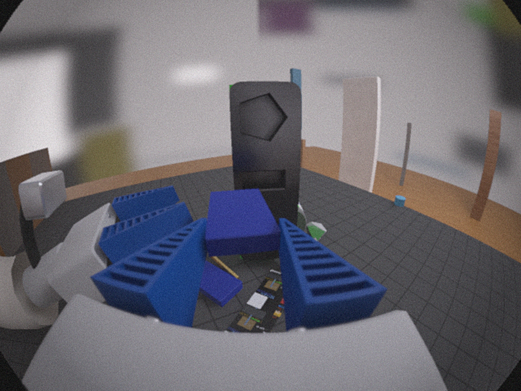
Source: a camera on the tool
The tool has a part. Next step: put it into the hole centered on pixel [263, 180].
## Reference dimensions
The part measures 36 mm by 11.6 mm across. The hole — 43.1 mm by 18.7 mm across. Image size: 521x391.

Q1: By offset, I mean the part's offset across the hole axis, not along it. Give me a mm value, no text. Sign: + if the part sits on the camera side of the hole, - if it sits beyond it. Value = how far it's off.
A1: 4.8
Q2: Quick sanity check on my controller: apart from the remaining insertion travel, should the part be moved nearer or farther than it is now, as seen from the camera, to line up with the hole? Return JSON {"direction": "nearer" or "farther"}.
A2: {"direction": "farther"}
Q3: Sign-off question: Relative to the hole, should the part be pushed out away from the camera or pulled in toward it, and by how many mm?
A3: Out away from the camera, 4.8 mm
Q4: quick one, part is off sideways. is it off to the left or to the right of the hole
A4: to the left
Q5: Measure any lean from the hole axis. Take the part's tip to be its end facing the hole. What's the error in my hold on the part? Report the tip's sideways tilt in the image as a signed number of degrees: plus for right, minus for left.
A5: -6°
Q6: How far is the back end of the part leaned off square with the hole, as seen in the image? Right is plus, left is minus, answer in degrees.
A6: 6°
